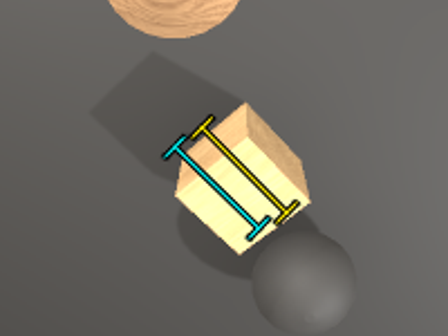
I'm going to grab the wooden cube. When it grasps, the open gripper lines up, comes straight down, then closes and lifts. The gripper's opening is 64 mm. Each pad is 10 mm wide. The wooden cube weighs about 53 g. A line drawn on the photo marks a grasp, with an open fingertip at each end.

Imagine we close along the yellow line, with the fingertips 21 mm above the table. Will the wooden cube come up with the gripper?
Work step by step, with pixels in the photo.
Open fingertips: (202, 127) and (286, 212)
Way in: clear.
The fingers overlap it by 24 mm from their tips.
Width at the pads: 44 mm
Once gripped, the pads press on it head-on.
Weight: about 53 g
Center of mass: (242, 176), 3 mm horizontally from the middle of where it's gripped
The pads can hold that.
Answer: Yes.
